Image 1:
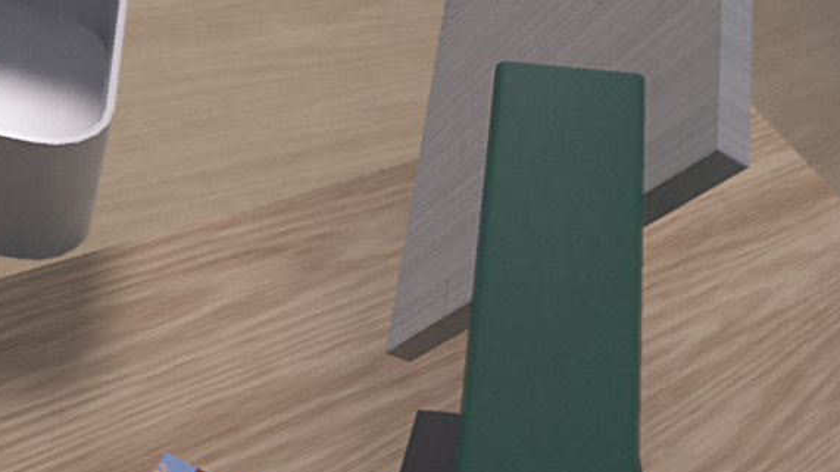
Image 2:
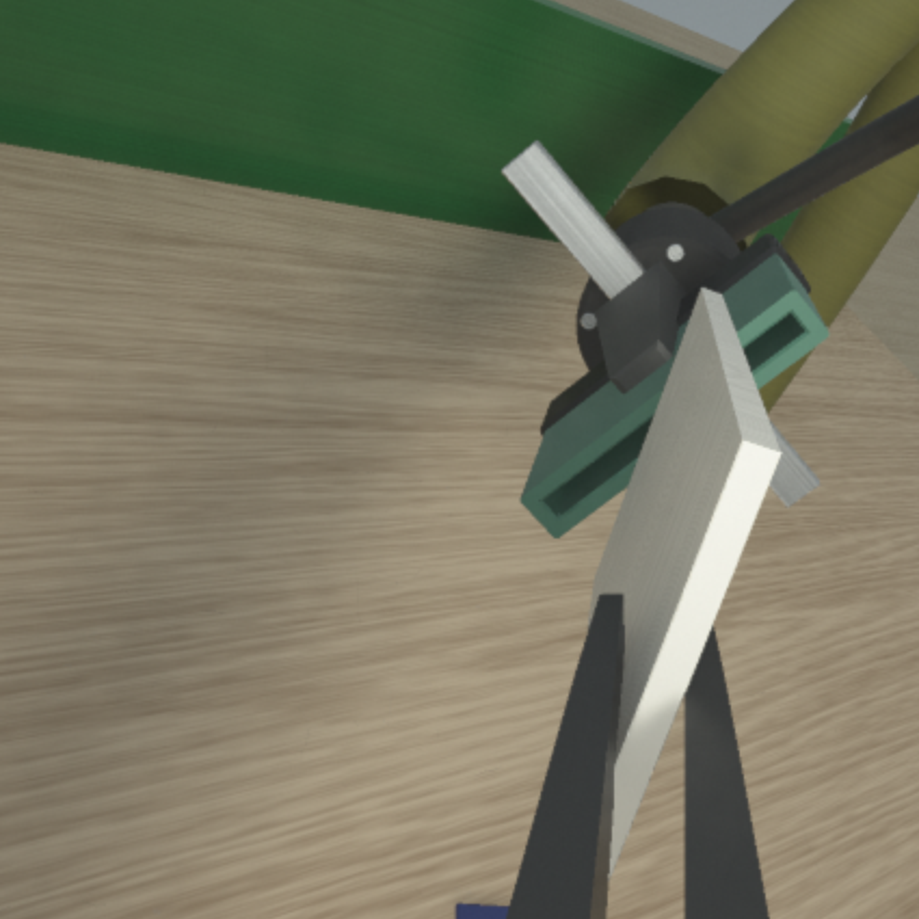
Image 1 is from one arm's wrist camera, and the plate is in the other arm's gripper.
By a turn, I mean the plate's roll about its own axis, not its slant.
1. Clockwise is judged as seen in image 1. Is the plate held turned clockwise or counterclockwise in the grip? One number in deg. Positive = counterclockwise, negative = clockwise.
20
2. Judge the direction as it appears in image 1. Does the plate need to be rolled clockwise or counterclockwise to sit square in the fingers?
Clockwise
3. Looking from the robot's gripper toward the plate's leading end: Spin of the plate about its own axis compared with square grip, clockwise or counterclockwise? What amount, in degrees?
20° clockwise
